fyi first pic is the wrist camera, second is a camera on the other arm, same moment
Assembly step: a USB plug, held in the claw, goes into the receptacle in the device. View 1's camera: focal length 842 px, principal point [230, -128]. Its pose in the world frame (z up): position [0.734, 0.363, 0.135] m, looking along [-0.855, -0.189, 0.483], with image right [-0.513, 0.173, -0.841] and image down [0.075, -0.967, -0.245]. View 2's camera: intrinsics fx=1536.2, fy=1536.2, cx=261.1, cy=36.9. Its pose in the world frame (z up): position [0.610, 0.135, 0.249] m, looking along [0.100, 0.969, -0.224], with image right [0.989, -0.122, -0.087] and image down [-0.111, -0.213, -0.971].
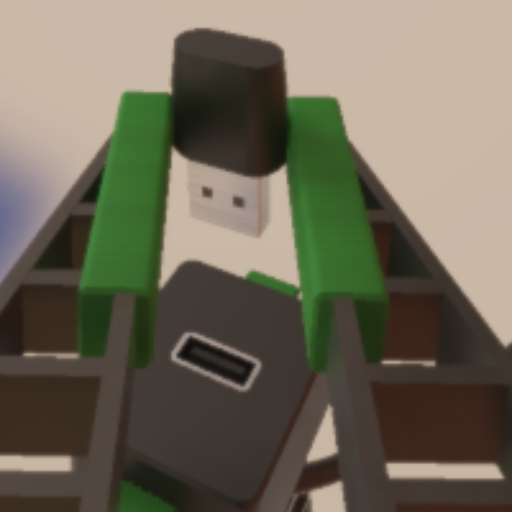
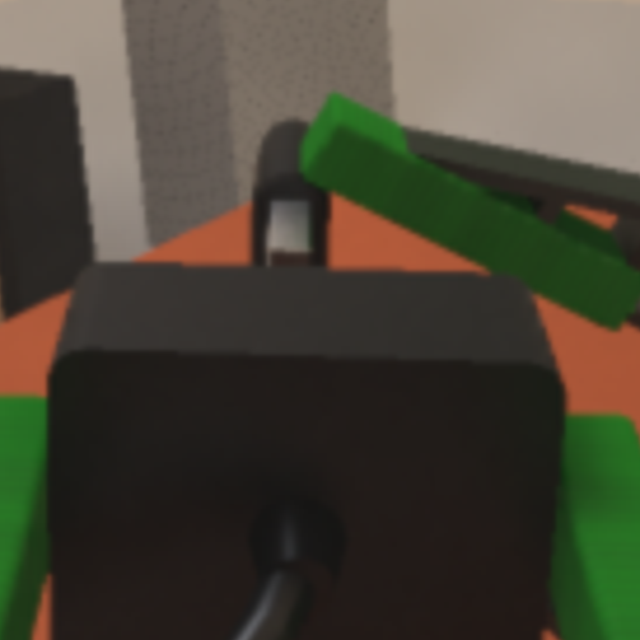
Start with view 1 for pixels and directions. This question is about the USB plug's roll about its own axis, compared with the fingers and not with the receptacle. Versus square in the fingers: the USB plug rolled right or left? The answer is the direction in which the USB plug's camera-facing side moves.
Left
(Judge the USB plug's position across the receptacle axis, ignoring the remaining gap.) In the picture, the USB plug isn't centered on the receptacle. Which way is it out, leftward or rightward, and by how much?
Rightward, 1.3 mm
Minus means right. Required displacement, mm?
1.3 mm
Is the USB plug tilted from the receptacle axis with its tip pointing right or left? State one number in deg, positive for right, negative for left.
2
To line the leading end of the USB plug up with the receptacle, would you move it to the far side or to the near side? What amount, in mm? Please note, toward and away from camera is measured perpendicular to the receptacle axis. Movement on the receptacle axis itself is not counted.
0.3 mm to the near side
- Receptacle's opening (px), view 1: [215, 360]
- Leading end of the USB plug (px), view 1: [229, 219]
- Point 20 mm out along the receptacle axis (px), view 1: [219, 258]
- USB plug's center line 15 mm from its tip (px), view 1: [228, 135]
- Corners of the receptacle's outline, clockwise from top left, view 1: [189, 335], [257, 363], [244, 387], [174, 357]
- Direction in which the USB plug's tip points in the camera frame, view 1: [0.01, 0.96, 0.28]
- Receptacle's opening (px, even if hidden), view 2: [296, 430]
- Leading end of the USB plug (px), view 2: [286, 300]
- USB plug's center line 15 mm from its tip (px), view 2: [289, 236]
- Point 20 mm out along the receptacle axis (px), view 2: [294, 323]
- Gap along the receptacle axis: 27.1 mm
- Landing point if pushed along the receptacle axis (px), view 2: [287, 440]
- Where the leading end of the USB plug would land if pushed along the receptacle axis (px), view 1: [223, 359]
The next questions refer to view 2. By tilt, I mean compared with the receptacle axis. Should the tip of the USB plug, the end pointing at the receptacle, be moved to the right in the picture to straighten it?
Yes
